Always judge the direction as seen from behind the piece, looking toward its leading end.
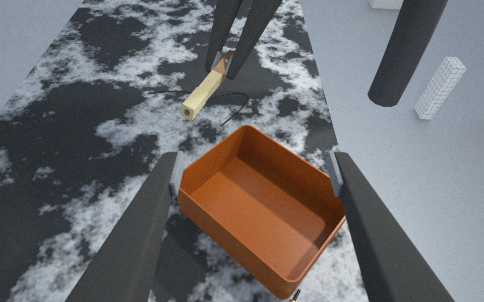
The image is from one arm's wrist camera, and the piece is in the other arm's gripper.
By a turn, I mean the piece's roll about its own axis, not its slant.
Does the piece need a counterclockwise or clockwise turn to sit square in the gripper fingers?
clockwise
